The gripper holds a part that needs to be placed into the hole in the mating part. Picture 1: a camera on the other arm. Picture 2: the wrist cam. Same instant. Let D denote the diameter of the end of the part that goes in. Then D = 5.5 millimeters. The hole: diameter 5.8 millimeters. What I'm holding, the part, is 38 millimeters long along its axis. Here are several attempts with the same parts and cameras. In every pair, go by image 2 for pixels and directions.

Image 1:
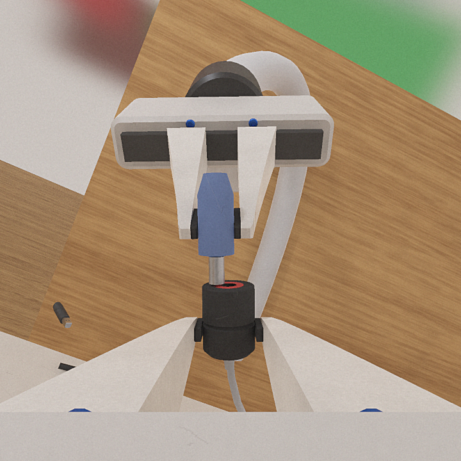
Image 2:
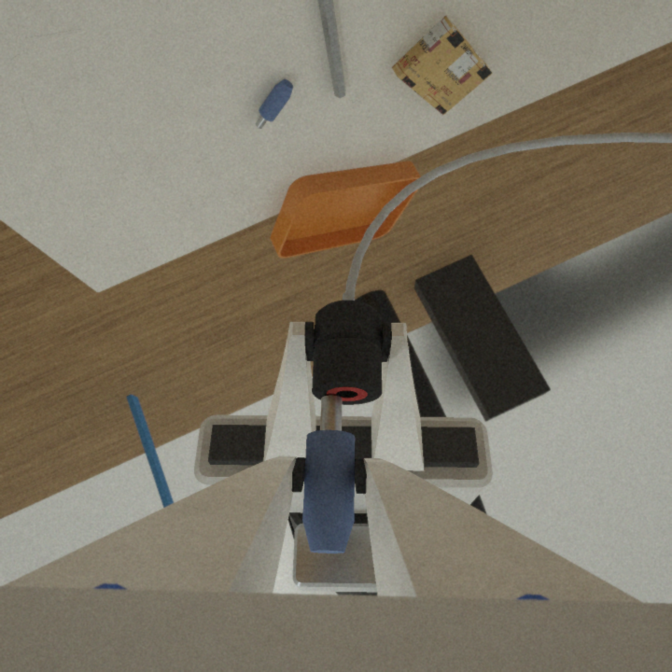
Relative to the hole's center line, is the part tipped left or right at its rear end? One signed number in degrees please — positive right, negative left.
0
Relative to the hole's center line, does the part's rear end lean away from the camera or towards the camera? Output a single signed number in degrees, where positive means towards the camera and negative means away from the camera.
0
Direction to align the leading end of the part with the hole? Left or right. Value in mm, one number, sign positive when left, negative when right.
-4
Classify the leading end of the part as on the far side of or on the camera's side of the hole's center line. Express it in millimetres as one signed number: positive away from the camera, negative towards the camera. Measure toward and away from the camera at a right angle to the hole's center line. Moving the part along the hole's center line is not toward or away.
1
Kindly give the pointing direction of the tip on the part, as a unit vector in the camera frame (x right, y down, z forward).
[0.02, -0.90, 0.43]
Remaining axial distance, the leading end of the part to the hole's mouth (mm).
0 mm

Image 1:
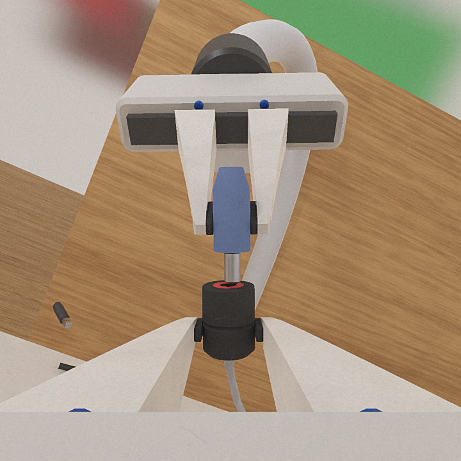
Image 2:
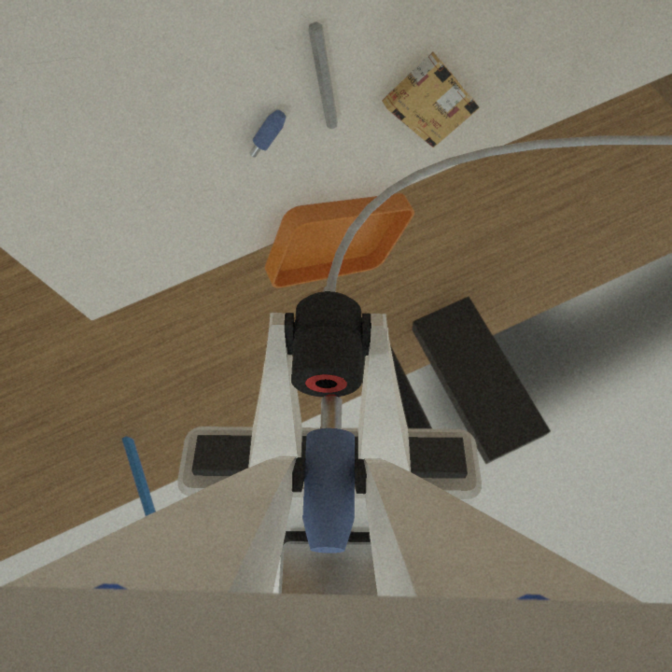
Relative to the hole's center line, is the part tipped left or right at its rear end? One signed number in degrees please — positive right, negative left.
0
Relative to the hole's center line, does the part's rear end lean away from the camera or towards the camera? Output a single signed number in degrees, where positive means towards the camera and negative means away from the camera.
0
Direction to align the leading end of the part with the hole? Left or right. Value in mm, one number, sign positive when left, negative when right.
2
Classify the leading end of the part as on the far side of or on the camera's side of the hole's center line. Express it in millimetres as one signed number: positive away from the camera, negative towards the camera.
5
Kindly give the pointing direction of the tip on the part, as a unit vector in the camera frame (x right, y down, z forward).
[0.02, -0.86, 0.50]
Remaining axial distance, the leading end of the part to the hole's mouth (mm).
2 mm

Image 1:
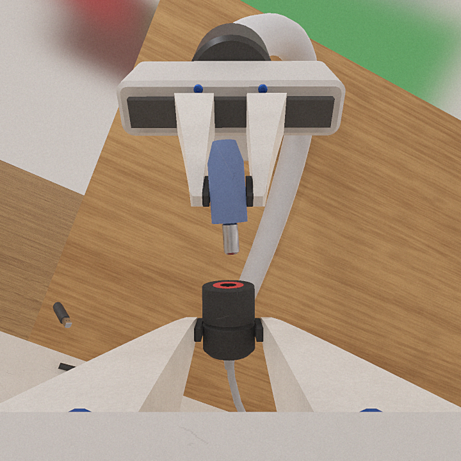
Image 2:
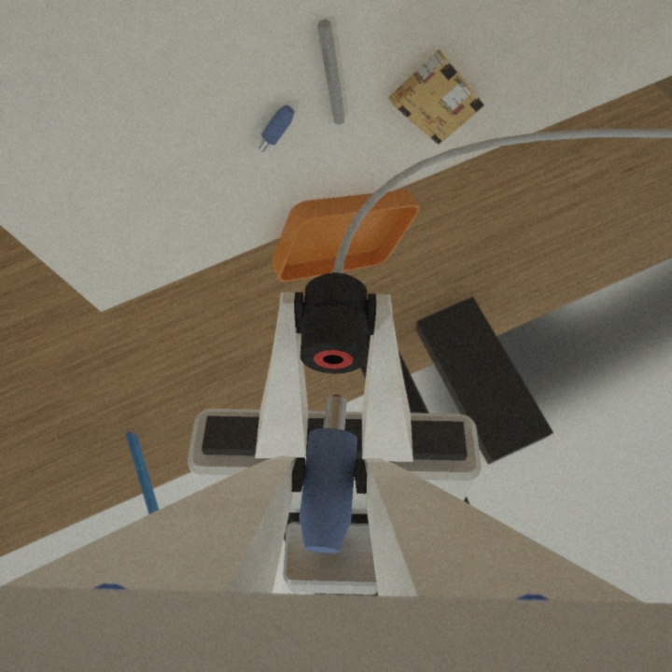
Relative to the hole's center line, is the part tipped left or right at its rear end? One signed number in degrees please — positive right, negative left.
-3
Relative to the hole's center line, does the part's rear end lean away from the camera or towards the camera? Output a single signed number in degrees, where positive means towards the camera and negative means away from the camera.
0
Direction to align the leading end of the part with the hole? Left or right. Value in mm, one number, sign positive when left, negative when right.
1
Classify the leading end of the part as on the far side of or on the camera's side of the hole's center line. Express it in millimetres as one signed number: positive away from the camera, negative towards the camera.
1
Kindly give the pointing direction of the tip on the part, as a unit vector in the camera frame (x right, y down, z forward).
[0.09, -0.86, 0.50]
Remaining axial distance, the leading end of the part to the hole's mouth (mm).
11 mm

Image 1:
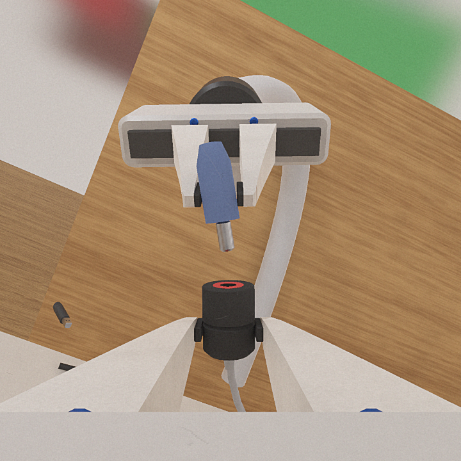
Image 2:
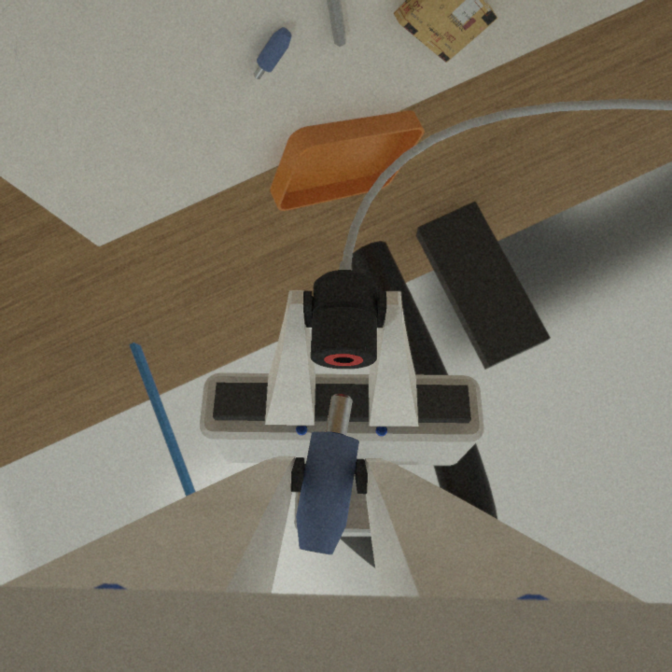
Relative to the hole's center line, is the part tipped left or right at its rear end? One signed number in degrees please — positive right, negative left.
-8
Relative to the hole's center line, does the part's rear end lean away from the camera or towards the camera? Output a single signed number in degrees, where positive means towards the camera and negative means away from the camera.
0
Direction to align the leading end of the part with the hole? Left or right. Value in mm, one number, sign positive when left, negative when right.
0
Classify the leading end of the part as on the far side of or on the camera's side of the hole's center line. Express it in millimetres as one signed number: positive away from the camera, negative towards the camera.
-5
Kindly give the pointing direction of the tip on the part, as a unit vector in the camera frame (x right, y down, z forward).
[0.17, -0.93, 0.33]
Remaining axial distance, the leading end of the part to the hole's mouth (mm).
11 mm

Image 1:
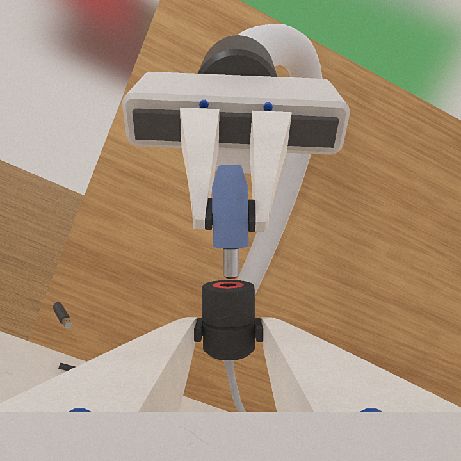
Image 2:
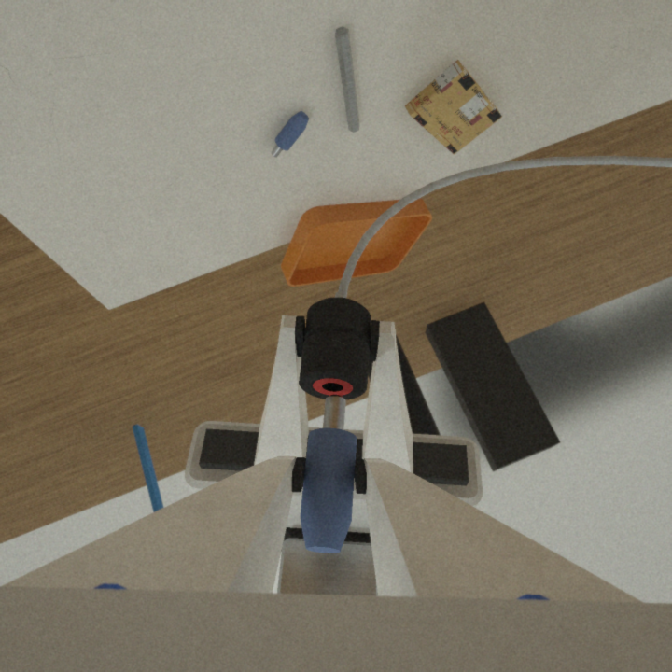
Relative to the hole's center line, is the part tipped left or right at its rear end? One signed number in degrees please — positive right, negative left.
0
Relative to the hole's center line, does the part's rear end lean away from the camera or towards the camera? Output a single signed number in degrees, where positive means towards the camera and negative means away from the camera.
0
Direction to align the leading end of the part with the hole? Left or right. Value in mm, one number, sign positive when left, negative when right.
1
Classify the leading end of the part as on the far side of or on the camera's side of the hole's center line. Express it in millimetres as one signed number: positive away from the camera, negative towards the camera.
0
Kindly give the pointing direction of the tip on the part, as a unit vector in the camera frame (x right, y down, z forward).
[0.08, -0.86, 0.50]
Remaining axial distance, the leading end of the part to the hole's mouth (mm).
3 mm
